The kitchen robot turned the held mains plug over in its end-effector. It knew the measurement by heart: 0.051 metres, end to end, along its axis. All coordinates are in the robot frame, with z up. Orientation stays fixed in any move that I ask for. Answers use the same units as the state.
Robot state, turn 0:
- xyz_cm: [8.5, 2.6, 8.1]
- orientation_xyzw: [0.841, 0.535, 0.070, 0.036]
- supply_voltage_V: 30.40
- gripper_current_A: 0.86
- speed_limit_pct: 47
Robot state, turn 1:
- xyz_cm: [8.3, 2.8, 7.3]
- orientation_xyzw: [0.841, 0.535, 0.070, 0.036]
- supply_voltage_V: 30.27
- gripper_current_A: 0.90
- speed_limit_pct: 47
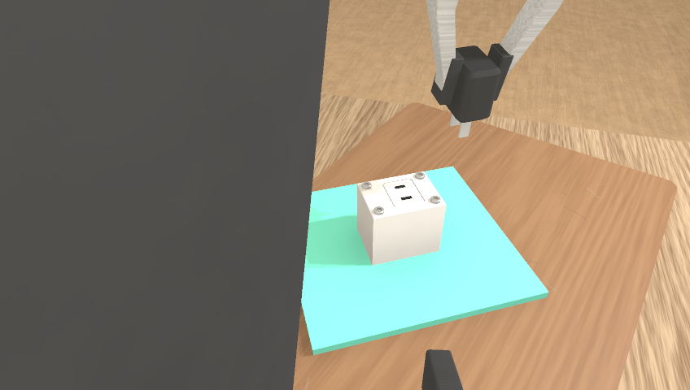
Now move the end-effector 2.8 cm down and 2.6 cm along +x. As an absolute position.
[10.9, 2.8, 4.5]
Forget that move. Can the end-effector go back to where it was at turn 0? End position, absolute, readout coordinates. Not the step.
[8.5, 2.6, 8.1]
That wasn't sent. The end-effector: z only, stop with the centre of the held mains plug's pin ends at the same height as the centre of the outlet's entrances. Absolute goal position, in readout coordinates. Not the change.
[8.3, 2.8, 3.1]
